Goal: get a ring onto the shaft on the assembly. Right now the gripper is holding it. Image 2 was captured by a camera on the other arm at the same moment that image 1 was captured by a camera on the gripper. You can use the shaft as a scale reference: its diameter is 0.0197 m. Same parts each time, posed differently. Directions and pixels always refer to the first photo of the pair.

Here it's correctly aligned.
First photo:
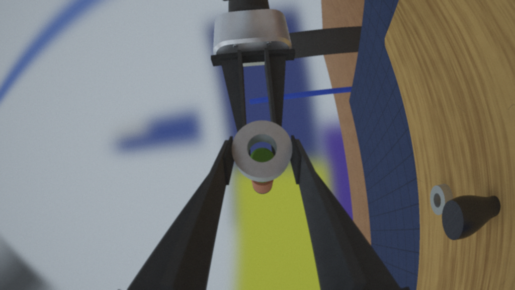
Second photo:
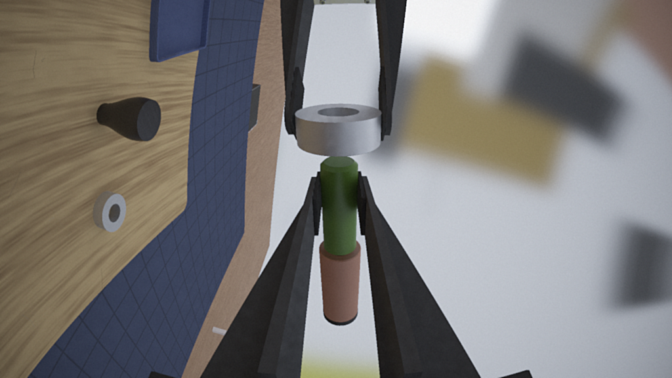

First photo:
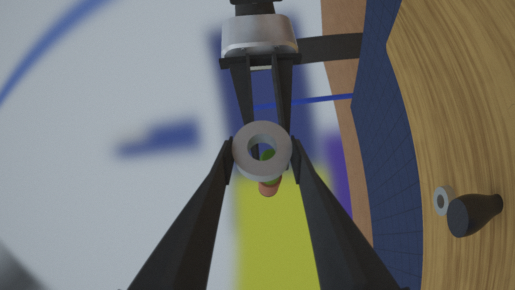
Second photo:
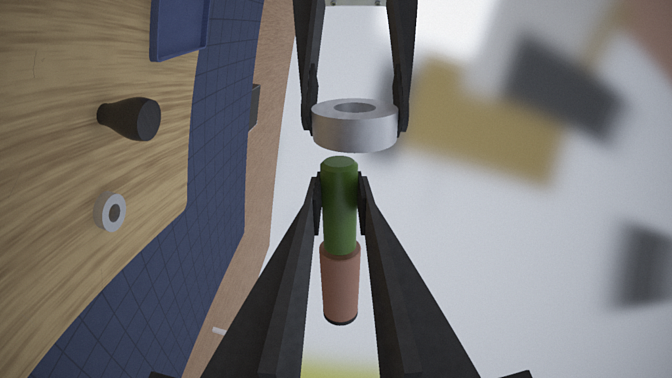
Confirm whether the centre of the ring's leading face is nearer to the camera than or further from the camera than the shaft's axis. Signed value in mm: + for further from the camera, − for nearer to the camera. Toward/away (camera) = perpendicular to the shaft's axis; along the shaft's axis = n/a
-1.4

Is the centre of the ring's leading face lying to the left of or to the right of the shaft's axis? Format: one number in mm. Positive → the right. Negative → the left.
-7.9

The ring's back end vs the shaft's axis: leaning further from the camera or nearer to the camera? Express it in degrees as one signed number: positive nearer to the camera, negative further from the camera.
-2

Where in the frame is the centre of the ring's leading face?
(262, 155)

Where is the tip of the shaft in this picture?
(272, 159)

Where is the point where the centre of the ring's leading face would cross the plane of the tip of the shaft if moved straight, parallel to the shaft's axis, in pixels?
(262, 160)

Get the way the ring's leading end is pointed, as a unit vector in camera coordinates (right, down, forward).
[0.03, 0.41, 0.91]

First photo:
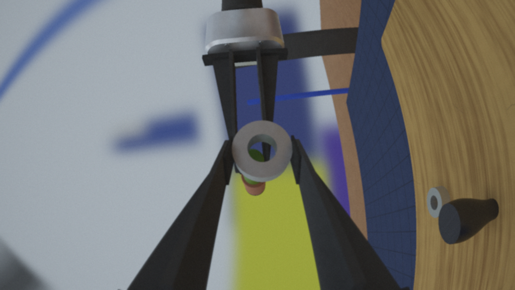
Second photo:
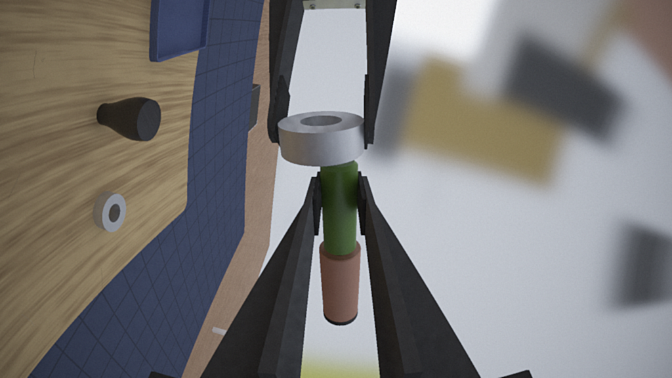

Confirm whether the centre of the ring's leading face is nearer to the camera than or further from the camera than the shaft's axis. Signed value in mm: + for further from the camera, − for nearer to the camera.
1.6

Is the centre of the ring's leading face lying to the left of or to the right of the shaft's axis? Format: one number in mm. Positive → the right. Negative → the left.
8.2

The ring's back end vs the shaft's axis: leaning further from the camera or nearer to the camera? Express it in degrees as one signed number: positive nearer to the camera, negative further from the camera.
0

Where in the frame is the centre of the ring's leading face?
(261, 154)

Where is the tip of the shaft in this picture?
(251, 159)

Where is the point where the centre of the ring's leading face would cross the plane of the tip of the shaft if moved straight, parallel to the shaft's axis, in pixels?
(261, 157)

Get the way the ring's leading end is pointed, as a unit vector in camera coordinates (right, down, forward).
[0.01, 0.35, 0.94]

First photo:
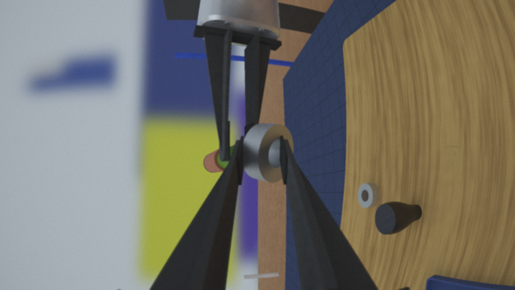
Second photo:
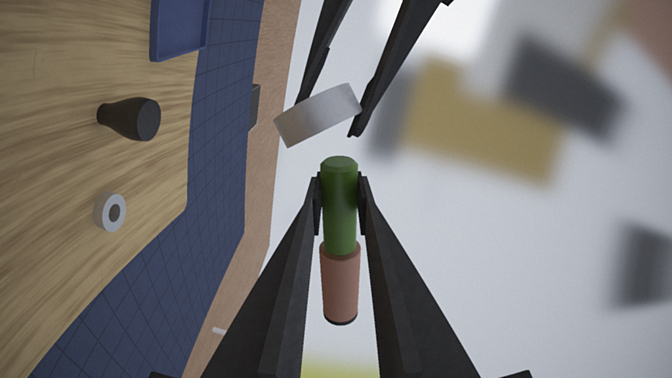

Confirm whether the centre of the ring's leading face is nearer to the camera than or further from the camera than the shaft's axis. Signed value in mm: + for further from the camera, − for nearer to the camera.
6.4

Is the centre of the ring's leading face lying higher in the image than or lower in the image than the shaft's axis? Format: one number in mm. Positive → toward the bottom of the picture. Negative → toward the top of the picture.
1.7

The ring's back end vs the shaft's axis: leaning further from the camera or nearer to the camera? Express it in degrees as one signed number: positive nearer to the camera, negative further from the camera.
-22

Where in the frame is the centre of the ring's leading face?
(260, 151)

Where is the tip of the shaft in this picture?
(244, 153)

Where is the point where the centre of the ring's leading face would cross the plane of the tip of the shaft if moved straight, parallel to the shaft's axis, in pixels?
(252, 153)

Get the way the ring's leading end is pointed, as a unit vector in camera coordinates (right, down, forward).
[-0.75, -0.10, 0.66]
